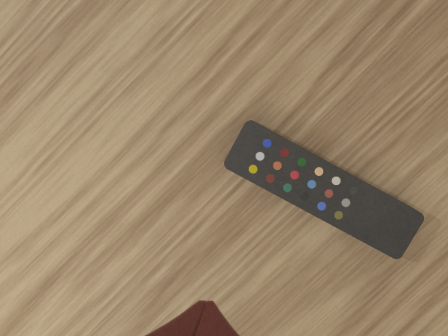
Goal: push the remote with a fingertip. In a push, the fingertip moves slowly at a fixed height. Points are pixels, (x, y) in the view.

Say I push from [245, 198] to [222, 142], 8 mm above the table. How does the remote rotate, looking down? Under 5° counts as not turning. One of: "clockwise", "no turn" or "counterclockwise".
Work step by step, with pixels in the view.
In the view, it goes mostly up.
The center of mass is at [322, 188].
The push's line passes left of the center of mass.
Pushing up, left of the center of mass, turns it clockwise.
Answer: clockwise
